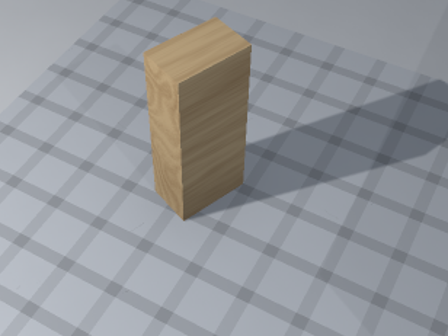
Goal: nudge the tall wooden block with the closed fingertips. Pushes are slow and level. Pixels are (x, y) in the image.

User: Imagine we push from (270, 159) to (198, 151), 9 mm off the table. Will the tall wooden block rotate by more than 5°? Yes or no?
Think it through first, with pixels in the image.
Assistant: In the image, it goes mostly left.
The center of mass is at (198, 125). Projected to the push's height, it's at (199, 178).
The push's line passes above the center of mass.
Pushing left, above the center of mass, turns it counterclockwise.
Answer: Yes
